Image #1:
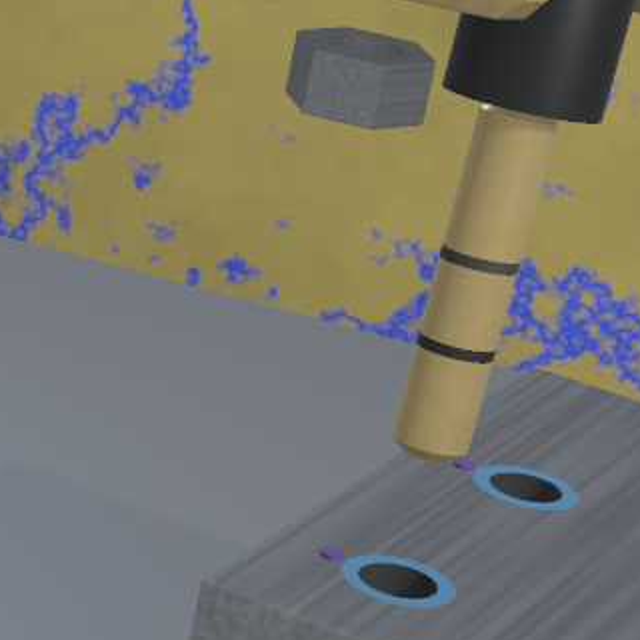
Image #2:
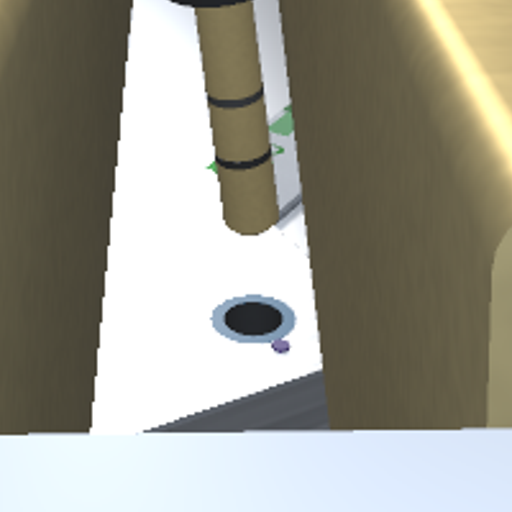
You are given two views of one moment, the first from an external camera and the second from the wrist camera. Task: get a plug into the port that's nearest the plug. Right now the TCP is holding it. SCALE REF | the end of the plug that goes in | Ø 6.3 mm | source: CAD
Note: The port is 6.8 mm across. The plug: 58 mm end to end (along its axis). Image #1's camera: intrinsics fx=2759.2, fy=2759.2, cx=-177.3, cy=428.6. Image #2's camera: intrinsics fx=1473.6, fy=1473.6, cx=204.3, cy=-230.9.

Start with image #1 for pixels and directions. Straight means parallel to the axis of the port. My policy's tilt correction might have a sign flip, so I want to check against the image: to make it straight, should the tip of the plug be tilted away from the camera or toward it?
The tip should be tilted away from the camera.
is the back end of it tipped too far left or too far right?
right
